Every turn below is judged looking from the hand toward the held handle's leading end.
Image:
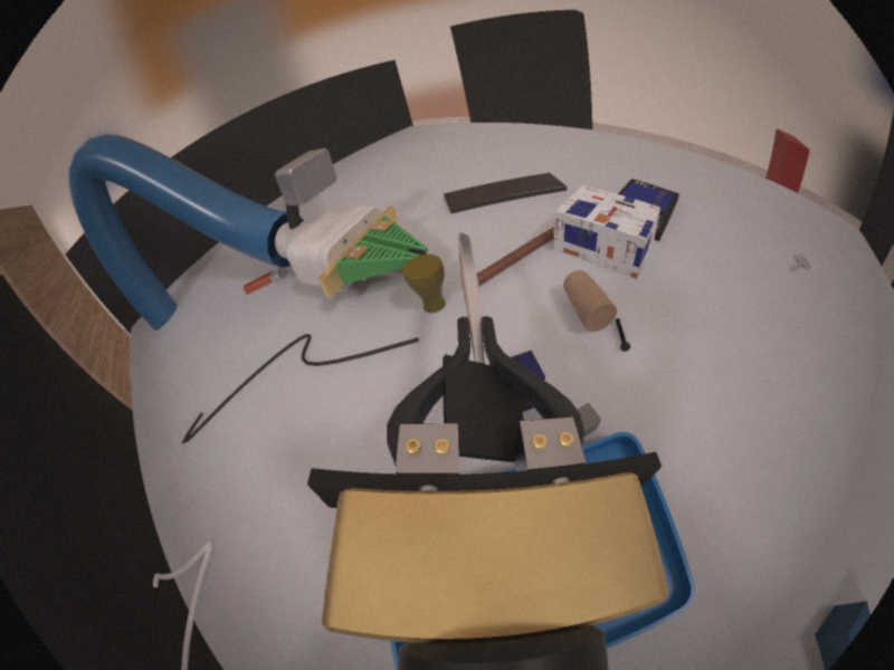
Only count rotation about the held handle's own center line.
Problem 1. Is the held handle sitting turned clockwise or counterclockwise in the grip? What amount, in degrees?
clockwise, 23°
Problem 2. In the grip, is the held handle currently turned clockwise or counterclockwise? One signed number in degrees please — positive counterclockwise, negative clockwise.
-23
